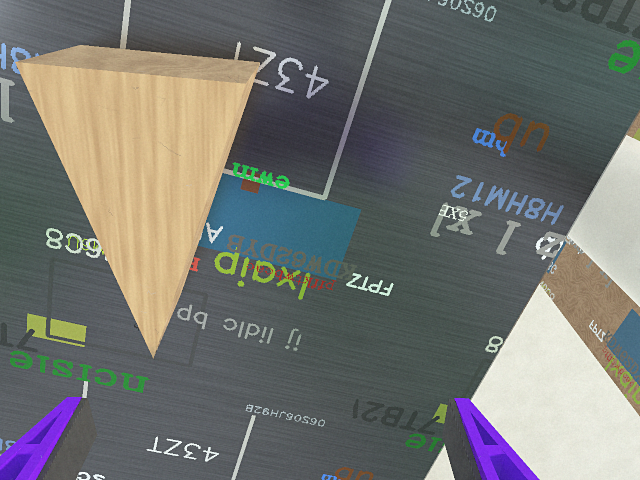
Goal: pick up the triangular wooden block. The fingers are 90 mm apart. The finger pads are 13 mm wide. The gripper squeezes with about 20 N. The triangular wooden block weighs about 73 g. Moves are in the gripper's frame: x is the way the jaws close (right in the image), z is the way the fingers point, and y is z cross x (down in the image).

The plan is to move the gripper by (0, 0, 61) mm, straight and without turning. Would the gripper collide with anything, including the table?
Yes.
